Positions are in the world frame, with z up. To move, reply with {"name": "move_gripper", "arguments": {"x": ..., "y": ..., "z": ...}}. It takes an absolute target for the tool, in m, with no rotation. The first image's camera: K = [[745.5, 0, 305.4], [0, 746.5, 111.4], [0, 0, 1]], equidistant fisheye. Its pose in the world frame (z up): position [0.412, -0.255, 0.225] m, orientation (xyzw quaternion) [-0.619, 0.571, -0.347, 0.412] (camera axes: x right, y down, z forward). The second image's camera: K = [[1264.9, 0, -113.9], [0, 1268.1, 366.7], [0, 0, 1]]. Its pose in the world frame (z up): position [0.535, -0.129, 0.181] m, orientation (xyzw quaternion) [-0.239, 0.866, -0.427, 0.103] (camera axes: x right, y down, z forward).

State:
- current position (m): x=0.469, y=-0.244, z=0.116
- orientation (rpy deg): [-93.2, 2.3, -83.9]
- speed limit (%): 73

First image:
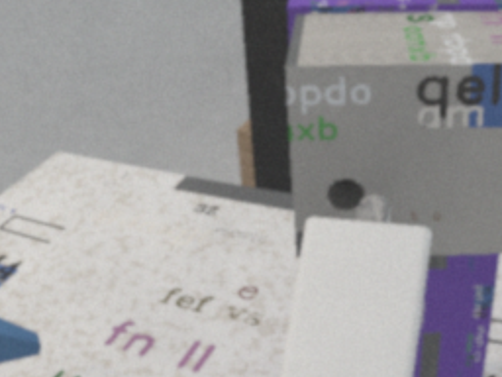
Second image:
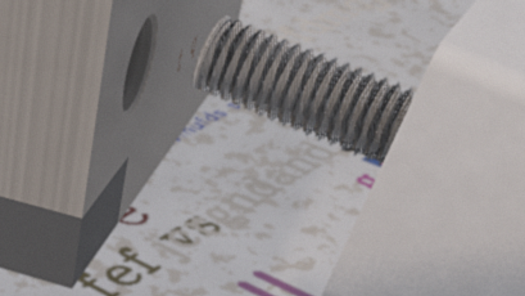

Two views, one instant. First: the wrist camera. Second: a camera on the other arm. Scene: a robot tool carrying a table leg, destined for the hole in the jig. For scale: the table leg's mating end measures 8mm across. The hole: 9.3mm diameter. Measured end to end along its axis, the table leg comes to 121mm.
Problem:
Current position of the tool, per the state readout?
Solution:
x=0.469, y=-0.244, z=0.116

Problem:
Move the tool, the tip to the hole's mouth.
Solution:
{"name": "move_gripper", "arguments": {"x": 0.474, "y": -0.237, "z": 0.116}}
